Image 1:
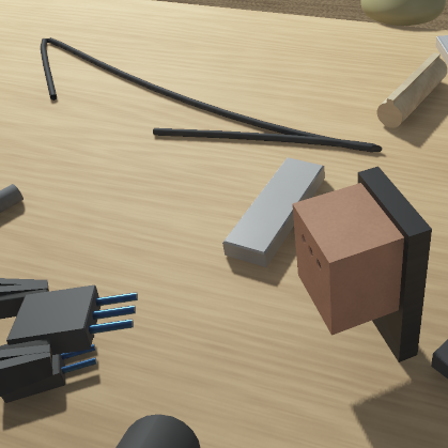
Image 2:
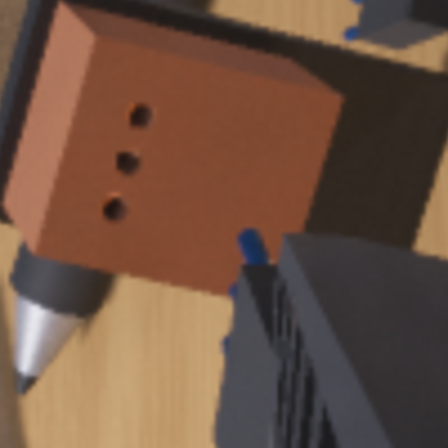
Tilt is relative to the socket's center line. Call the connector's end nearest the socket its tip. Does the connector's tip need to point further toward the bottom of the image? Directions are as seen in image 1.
No

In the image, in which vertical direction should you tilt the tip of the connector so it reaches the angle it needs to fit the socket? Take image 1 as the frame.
Up

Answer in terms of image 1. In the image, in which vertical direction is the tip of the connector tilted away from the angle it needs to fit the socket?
Down

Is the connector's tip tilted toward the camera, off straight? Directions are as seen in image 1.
Yes.
